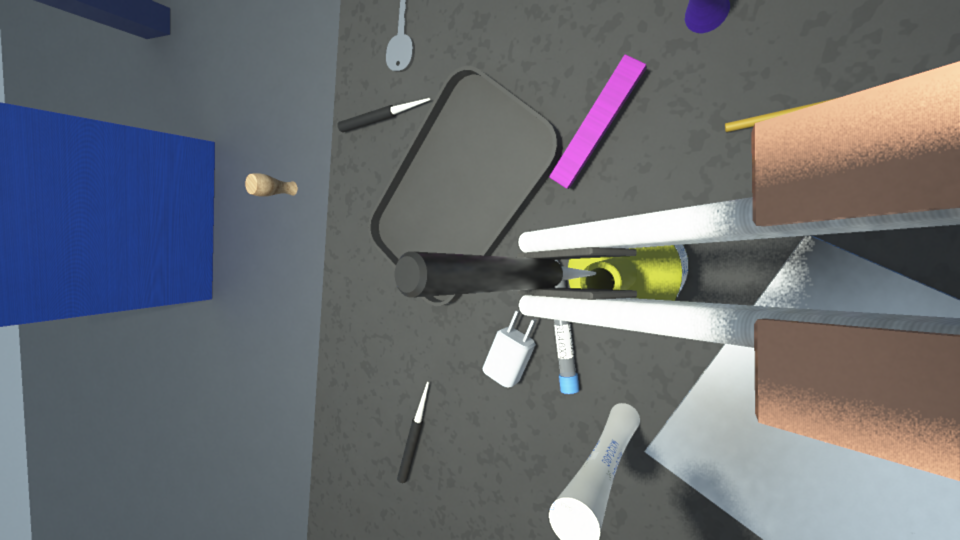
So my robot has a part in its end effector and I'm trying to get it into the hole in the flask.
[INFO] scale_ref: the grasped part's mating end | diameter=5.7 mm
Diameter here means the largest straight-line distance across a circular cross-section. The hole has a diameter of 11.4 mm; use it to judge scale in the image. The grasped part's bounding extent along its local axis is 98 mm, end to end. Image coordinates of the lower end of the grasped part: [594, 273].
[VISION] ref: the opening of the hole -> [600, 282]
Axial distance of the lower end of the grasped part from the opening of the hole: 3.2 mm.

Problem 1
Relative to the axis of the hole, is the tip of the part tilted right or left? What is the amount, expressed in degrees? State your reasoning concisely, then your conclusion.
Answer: Tip at [594, 273]
50 mm back along its center line: [529, 273]
If it were straight, that would be at [549, 288]
The difference has a component of 20.8 px left
At about 3.3 px/mm, that's 20.8 / 3.3 = 6.3 mm
Its rear end leans asin(6.3 / 50) = 7° that way, so its tip points right
Final answer: 7° right
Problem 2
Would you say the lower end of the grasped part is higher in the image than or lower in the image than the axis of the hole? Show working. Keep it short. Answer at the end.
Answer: Tip at [594, 273], hole at [600, 282]
Gap along the axis ≈ 3.2 mm
Pushed straight in, it lands at [596, 272]
Its miss has a component of 9.2 px up in the image
Scale that way ≈ 2.52 px/mm
Offset = 9.2 / 2.52 = 3.7 mm
Final answer: Higher
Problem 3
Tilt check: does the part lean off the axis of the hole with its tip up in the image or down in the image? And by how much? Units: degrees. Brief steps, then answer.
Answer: Tip at [594, 273]
50 mm back along its center line: [529, 273]
If it were straight, that would be at [549, 288]
The difference has a component of 13.2 px up in the image
At about 3.48 px/mm, that's 13.2 / 3.48 = 3.8 mm
Its rear end leans asin(3.8 / 50) = 4° that way, so its tip points down in the image
Final answer: 4° down
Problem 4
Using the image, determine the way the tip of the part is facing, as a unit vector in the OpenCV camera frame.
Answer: [0.60, 0.00, 0.80]
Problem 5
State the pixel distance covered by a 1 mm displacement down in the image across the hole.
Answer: 2.5
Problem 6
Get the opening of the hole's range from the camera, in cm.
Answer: 16.6 cm
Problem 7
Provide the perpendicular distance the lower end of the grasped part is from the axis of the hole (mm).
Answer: 3.9
